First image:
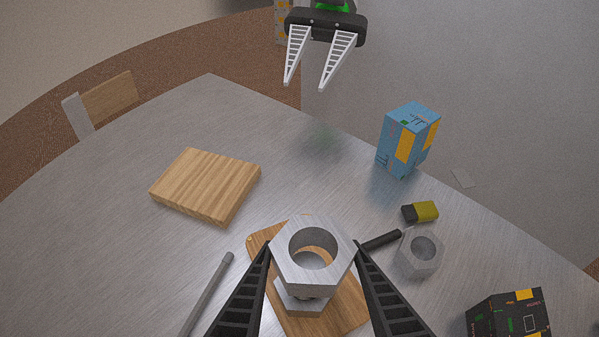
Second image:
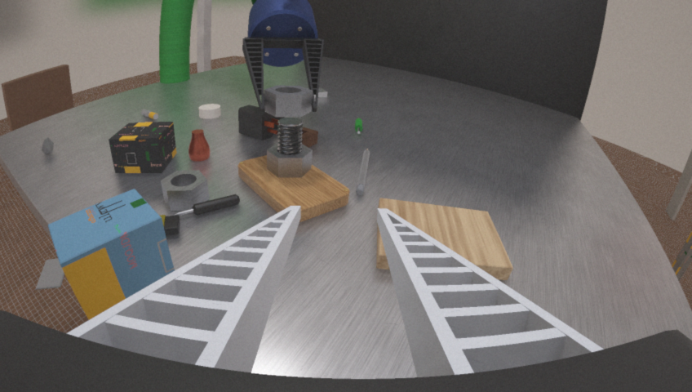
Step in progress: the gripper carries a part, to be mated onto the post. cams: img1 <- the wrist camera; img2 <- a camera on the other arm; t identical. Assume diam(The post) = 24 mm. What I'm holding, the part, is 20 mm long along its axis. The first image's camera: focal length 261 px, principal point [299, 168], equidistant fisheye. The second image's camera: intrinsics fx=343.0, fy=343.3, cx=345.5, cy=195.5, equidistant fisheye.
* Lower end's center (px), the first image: [311, 264]
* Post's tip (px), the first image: [306, 266]
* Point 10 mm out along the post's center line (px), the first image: [306, 259]
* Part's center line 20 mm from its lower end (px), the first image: [313, 247]
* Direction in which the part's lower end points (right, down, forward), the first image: [0.00, 0.72, 0.70]
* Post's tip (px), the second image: [290, 120]
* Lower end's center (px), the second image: [287, 111]
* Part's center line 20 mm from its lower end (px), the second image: [288, 90]
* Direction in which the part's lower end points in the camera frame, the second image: [-0.10, 0.86, 0.50]
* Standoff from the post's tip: 8.7 mm
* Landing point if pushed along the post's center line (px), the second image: [287, 120]
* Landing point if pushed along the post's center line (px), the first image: [311, 270]
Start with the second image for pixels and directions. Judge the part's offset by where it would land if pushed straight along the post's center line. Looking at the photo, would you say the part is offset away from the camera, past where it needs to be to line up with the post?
Yes
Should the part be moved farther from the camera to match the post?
No
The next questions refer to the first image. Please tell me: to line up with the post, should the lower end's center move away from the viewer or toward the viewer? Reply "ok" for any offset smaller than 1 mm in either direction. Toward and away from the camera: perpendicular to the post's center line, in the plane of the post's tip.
Away
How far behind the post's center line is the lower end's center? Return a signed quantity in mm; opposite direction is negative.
-2.3
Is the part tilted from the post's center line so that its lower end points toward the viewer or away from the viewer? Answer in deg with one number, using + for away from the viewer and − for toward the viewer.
0.2
